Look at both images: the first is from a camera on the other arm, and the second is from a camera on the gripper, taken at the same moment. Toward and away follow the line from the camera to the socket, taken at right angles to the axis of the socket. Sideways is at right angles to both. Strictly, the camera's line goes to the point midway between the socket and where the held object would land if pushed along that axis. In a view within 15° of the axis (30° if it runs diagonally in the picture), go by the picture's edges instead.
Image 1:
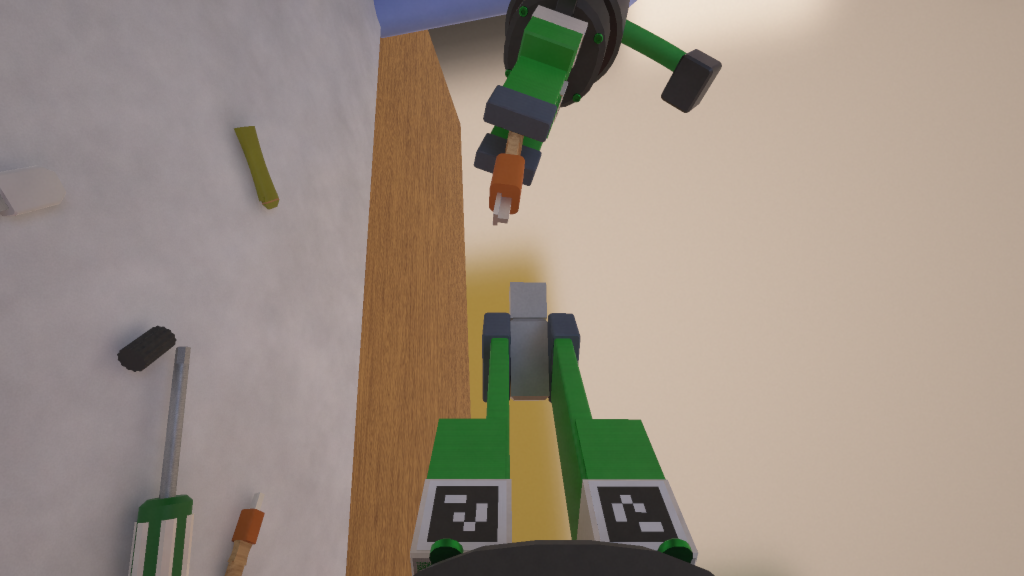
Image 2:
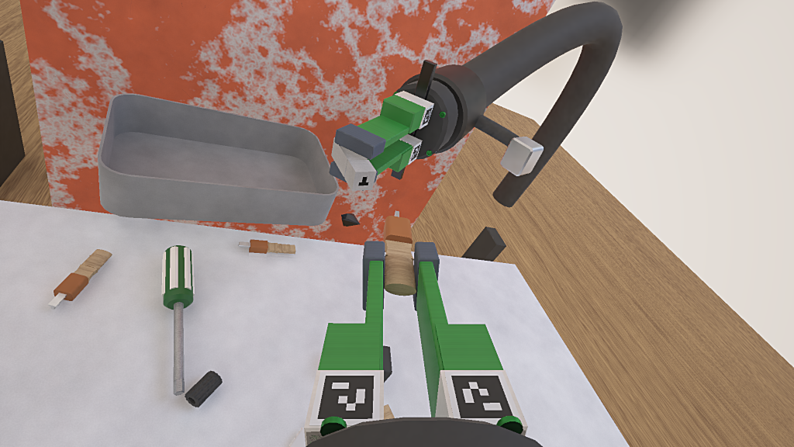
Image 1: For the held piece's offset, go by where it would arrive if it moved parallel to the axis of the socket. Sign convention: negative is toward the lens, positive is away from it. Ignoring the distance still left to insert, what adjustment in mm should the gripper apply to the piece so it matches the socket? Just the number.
14.7
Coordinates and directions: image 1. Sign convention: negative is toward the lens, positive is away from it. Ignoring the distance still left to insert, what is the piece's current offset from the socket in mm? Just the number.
-14.7
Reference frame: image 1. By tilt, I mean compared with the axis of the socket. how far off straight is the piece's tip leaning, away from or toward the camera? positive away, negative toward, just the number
-26°
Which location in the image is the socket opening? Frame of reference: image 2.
(364, 181)
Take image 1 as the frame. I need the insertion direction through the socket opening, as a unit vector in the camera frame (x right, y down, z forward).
[0.01, 0.97, -0.26]
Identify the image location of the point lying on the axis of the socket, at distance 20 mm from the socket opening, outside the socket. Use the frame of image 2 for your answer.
(377, 202)
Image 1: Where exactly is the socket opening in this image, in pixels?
(527, 286)
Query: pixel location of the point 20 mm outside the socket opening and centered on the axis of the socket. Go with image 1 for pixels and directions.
(526, 236)
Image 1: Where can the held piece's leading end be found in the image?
(500, 220)
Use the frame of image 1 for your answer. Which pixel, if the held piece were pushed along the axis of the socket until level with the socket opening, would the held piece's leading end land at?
(500, 275)
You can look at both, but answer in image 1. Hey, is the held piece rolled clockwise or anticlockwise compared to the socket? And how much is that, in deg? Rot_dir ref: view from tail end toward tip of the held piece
Anticlockwise, 1°
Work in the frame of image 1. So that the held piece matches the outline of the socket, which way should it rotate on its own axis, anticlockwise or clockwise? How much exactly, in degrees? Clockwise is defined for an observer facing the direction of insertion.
Clockwise, 1°
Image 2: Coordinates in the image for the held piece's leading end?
(396, 214)
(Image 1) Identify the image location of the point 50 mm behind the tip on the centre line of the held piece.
(514, 142)
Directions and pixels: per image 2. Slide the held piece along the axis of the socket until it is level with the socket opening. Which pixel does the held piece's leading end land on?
(382, 194)
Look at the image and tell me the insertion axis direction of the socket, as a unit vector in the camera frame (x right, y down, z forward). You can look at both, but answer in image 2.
[-0.42, -0.64, 0.65]
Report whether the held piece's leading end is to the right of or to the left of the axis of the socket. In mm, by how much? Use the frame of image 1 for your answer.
Left, 9.4 mm
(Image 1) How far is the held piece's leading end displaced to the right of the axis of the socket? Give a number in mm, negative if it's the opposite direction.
-9.4
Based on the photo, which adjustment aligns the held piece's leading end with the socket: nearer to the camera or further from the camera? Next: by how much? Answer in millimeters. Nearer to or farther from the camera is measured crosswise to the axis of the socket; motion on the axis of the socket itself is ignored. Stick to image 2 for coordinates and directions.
Nearer, 16.7 mm
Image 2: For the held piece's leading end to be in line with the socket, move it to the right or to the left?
Left
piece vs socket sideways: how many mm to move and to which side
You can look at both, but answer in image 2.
4.9 mm, left
